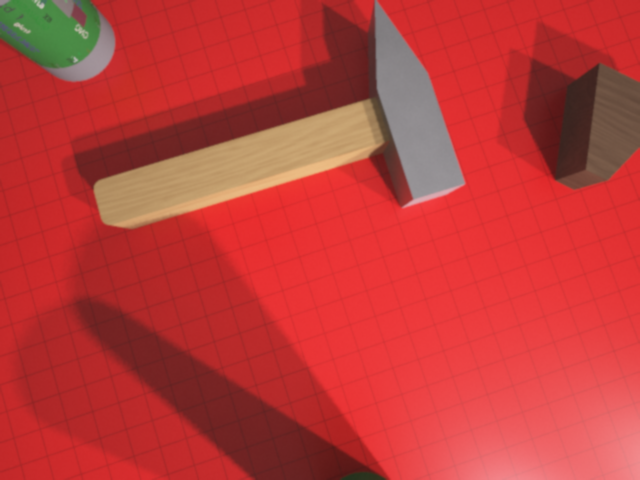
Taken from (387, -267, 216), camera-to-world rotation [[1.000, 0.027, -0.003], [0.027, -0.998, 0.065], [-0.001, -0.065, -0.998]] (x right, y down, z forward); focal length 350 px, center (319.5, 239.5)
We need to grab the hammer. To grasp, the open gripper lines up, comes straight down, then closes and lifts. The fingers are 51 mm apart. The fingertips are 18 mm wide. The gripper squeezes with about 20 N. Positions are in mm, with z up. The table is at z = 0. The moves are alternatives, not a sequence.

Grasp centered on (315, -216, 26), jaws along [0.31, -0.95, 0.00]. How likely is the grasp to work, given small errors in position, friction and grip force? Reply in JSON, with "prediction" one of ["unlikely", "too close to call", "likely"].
{"prediction": "unlikely"}

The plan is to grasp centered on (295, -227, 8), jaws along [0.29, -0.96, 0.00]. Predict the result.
It swings in the fingers, since they grip too far from its center of mass.
